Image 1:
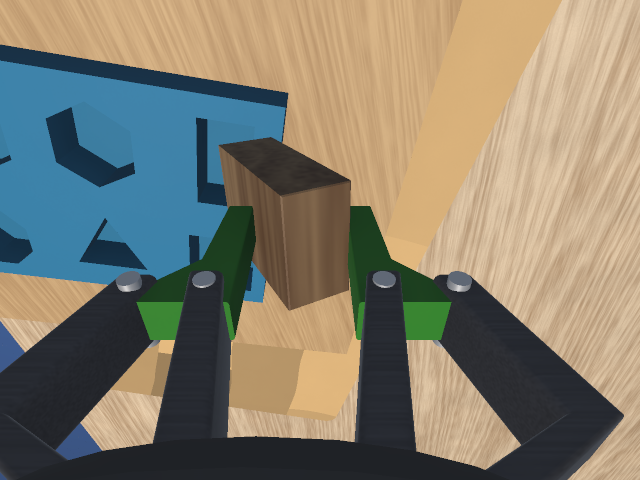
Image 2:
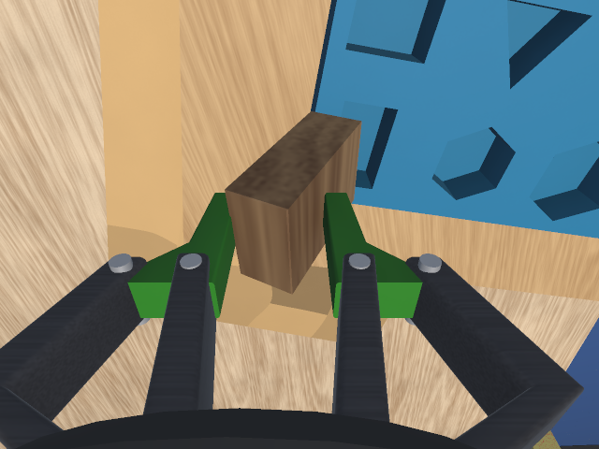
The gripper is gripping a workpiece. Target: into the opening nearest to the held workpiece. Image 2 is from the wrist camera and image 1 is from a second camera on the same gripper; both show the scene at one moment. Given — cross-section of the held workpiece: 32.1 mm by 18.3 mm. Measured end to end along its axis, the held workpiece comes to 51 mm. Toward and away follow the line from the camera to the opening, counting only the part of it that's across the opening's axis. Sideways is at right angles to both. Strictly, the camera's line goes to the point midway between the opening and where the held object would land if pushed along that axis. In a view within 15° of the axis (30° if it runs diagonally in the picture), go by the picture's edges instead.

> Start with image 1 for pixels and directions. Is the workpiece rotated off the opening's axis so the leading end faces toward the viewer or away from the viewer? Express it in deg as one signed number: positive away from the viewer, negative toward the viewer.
19
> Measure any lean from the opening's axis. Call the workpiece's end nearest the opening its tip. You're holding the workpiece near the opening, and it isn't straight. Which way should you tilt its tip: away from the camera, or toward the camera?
toward
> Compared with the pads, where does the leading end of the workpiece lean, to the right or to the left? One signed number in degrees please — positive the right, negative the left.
-28
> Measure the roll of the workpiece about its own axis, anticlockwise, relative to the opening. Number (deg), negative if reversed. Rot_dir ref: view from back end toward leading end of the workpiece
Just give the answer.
9
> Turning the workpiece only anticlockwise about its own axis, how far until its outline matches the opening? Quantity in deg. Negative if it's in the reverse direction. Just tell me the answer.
-9
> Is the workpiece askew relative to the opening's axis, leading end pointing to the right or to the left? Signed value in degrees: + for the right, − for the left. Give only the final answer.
-22
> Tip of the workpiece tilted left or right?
Left
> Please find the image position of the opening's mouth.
(224, 166)
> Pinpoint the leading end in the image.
(250, 186)
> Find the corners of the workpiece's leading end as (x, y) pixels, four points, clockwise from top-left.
(217, 144), (270, 136), (277, 221), (231, 233)
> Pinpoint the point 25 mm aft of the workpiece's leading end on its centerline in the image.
(278, 211)
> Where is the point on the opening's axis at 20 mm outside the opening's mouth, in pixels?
(213, 192)
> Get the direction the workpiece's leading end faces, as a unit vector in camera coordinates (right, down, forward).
[-0.46, -0.42, 0.78]
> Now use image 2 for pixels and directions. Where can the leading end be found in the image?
(334, 157)
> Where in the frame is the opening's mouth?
(359, 148)
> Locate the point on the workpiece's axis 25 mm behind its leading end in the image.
(303, 194)
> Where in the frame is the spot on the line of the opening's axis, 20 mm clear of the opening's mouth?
(367, 170)
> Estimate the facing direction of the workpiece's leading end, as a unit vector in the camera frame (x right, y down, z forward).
[0.46, -0.60, 0.65]
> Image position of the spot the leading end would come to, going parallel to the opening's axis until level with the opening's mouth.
(331, 144)
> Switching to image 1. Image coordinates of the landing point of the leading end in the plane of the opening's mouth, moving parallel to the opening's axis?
(254, 171)
